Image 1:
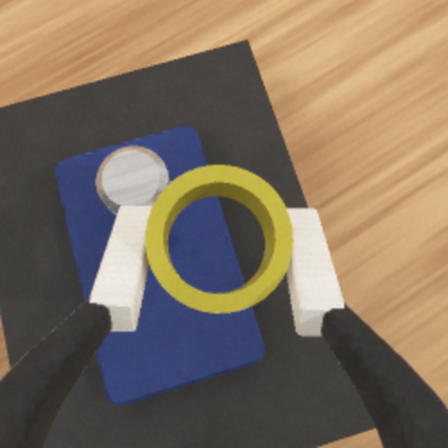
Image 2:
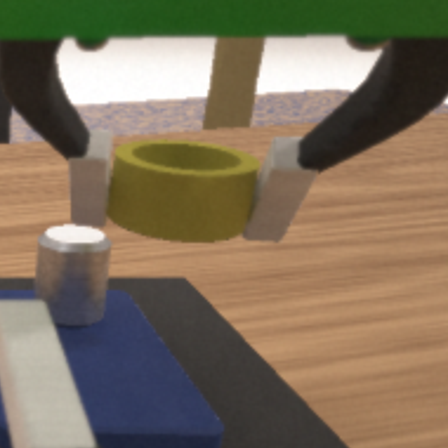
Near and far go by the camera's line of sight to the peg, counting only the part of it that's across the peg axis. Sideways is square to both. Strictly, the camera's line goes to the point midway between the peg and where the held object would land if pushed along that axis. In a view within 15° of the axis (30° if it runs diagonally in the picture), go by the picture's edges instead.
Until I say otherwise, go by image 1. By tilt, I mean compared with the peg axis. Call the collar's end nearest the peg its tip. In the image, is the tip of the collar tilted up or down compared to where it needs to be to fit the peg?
up
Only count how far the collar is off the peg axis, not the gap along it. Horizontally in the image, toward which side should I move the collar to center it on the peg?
The left.
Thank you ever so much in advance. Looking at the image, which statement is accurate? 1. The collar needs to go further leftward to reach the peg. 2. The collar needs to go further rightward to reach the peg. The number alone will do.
1
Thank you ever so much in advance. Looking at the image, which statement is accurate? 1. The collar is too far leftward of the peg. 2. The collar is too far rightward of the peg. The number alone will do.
2
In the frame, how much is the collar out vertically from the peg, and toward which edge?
19.5 mm, toward the bottom edge
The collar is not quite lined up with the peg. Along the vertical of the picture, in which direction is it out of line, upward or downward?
Downward
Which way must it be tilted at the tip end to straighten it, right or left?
right
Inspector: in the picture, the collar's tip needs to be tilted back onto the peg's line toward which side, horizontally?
Right
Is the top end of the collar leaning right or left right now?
Right
